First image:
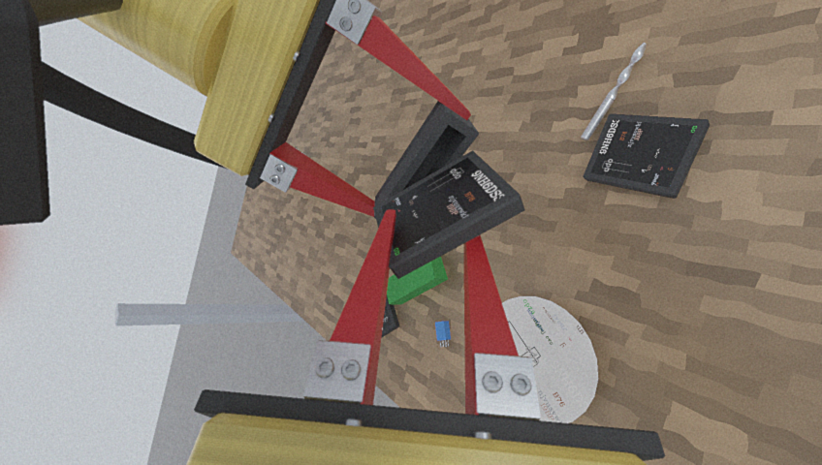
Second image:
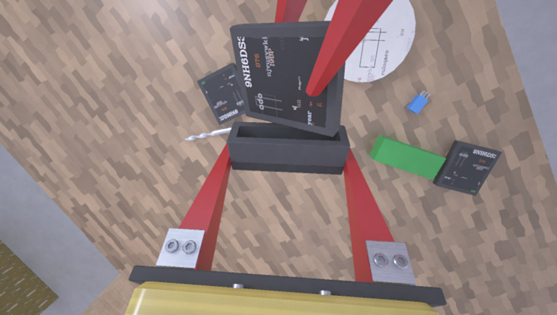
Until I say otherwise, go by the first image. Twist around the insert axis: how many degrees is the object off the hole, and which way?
30°, clockwise
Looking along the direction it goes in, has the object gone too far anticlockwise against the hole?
No
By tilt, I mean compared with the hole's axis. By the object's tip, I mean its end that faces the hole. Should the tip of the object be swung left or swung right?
It should be swung right.
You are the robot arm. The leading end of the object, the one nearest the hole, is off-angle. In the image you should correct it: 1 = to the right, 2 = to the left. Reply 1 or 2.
1
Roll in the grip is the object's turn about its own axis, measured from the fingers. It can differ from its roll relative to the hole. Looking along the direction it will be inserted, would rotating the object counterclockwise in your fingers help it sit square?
No
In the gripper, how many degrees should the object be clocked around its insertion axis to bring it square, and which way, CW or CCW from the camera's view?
28° CW
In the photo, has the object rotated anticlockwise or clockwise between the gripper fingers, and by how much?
It has rotated 28° anticlockwise between the fingers.
